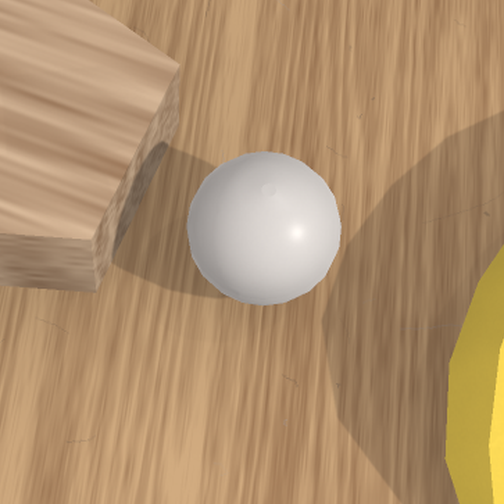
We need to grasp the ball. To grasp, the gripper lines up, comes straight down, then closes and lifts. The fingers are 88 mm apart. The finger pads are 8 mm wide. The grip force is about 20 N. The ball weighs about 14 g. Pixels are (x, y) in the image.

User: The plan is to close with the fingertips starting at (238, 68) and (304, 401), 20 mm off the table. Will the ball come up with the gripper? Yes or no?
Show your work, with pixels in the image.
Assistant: Way in: clear.
The fingers overlap it by 15 mm from their tips.
Width at the pads: 34 mm
Once gripped, the pads press on it about 10° from head-on.
Weight: about 14 g
Center of mass: (263, 228), 1 mm horizontally from the middle of where it's gripped
The pads can hold that.
Answer: Yes
